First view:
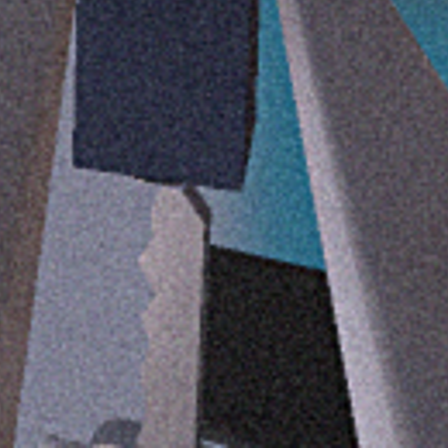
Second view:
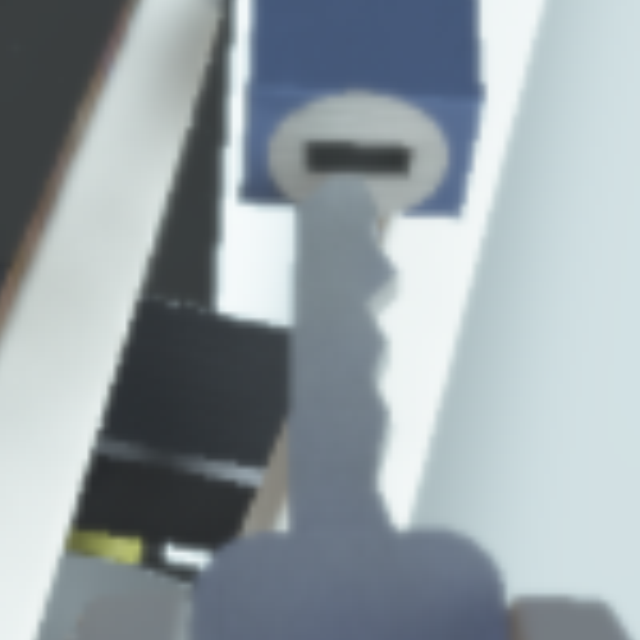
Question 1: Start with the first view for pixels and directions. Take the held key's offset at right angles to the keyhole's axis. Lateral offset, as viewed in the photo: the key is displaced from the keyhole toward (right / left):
Right
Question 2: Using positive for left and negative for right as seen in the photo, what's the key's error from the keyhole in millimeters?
-1 mm
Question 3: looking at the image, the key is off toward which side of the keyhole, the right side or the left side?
the right side
